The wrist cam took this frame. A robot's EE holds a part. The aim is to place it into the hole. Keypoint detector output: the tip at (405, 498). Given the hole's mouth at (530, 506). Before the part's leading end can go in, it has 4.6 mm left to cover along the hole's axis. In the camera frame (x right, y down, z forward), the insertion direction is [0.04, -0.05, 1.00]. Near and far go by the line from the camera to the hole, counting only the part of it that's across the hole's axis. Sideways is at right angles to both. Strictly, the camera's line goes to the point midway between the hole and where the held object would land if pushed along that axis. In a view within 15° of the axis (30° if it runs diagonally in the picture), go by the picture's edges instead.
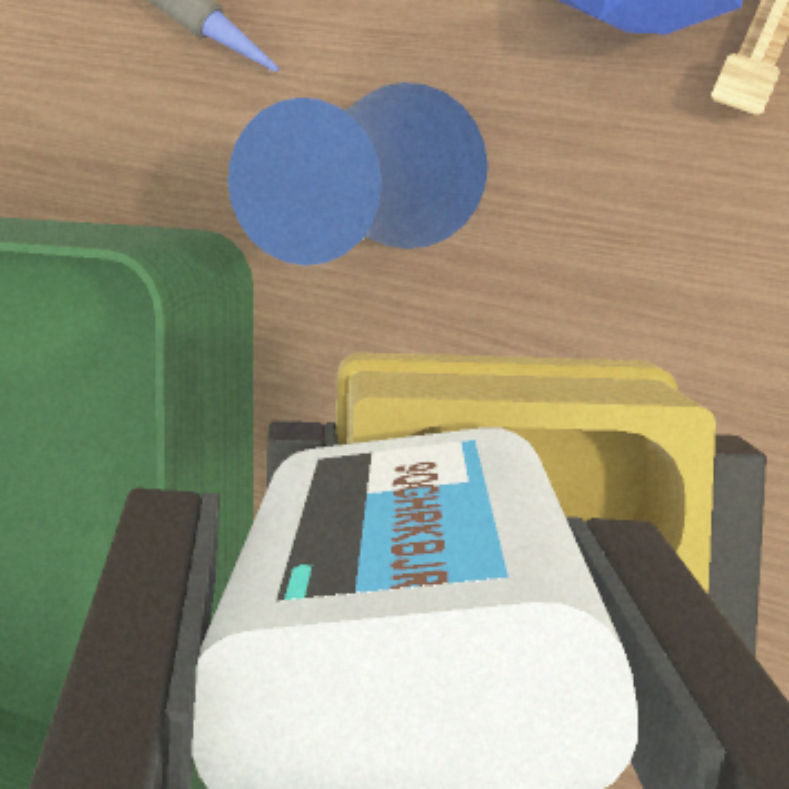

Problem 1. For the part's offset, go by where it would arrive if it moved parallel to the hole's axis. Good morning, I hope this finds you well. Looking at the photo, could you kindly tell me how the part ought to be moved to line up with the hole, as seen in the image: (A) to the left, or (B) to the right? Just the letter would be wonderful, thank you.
B
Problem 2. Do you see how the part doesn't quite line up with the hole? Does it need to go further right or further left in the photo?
It needs to go further right.
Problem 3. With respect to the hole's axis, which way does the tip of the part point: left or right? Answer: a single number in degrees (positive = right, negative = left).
5
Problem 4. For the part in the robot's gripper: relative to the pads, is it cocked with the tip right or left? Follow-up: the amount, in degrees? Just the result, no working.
7° right
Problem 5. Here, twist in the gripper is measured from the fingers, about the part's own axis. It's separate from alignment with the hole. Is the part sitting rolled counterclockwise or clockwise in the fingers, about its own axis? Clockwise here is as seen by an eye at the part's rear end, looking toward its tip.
counterclockwise
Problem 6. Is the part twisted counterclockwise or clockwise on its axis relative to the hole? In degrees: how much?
10° counterclockwise
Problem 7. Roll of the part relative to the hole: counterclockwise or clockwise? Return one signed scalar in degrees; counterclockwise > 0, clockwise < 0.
10
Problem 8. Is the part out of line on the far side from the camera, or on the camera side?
On the camera side, 9.0 mm.
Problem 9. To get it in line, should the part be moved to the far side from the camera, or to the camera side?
To the far side from the camera, 9.0 mm.
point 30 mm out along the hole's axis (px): (595, 607)
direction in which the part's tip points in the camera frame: [0.14, -0.05, 0.99]
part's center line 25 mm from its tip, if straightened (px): (429, 579)
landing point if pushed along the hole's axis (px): (402, 486)
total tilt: 5°
